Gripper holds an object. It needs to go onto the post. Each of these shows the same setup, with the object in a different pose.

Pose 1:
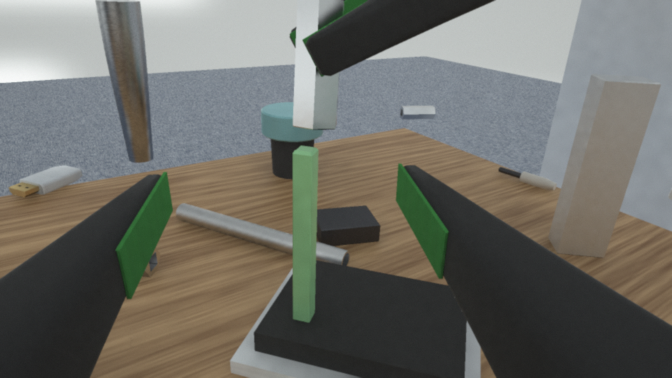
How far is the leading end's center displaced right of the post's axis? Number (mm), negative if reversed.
3
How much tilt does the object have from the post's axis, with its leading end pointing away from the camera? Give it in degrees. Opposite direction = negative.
-7
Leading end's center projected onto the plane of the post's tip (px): [314, 148]

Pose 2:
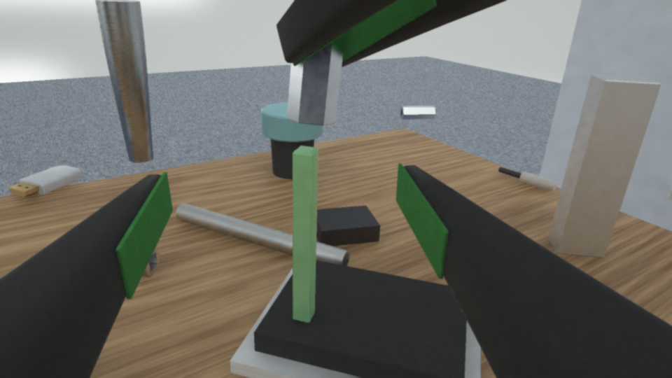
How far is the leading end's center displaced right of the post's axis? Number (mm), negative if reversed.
2
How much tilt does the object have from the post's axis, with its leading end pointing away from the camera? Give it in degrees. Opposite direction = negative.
-6
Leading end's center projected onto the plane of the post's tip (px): [310, 148]

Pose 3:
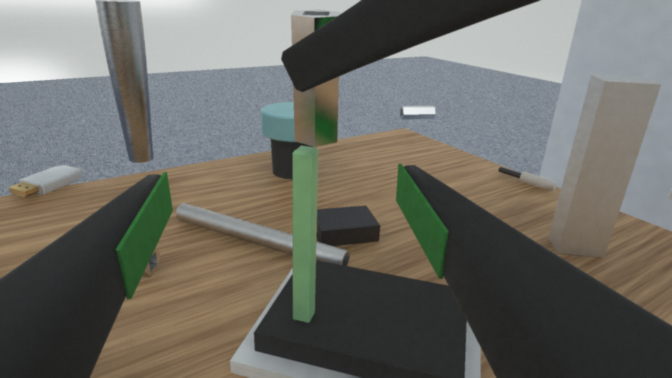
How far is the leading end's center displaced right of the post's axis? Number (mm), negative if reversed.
3
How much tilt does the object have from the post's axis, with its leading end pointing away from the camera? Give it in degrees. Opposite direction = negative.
5
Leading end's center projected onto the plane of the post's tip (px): [316, 150]

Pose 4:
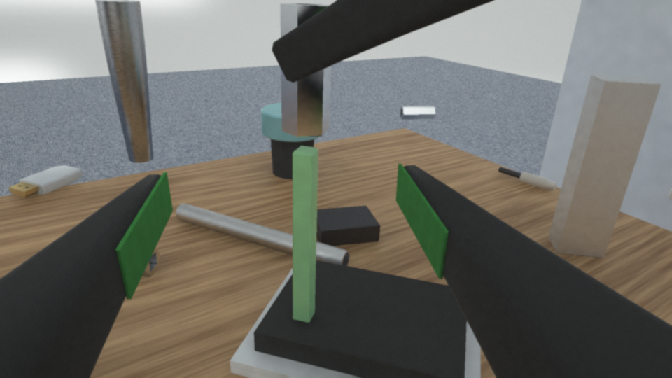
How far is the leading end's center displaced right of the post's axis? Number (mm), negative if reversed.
0
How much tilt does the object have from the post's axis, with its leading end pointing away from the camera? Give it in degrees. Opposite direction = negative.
0
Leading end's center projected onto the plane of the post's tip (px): [305, 148]

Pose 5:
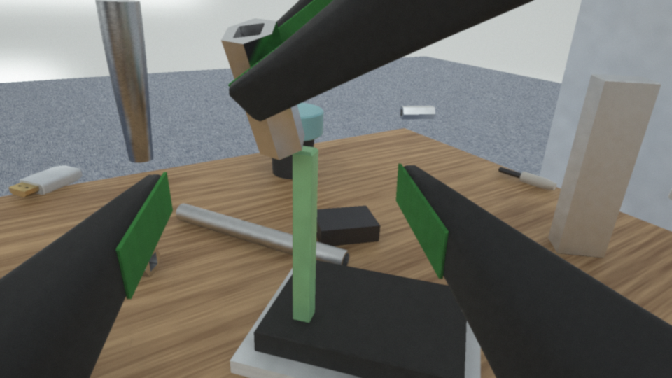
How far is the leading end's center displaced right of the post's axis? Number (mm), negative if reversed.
-7
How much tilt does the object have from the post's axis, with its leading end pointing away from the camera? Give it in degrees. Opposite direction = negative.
18
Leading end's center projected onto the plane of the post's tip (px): [283, 152]

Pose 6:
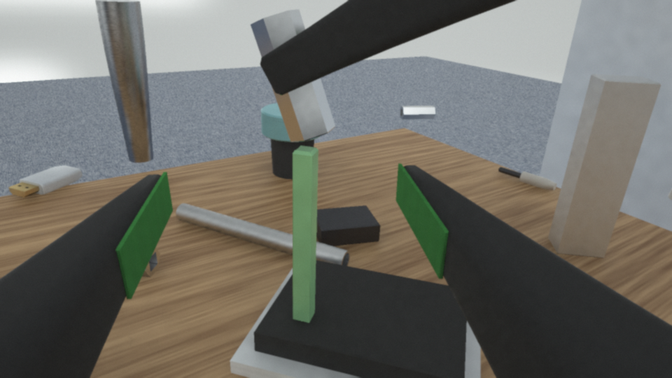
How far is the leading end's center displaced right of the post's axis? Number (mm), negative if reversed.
2
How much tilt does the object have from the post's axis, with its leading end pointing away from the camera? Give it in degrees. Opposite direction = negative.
-8
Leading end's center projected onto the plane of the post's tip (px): [313, 147]

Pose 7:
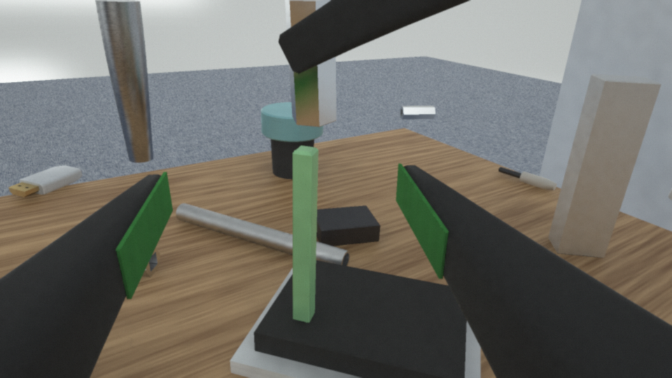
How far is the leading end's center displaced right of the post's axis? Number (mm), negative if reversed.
2
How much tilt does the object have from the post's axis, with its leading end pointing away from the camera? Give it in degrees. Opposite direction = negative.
5
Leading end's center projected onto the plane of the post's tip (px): [313, 142]

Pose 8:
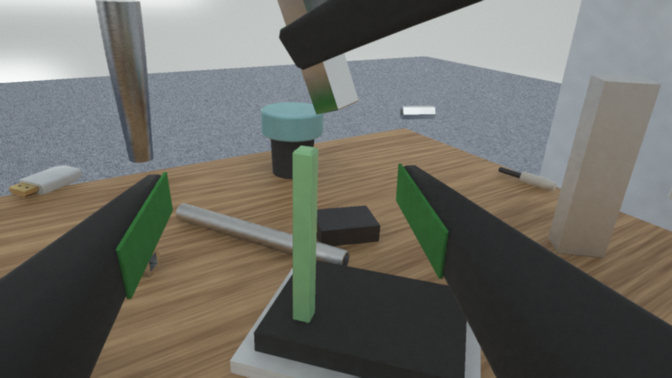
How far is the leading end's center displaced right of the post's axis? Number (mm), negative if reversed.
9
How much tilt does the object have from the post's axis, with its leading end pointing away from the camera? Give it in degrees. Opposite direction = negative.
-5
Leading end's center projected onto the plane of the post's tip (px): [335, 152]
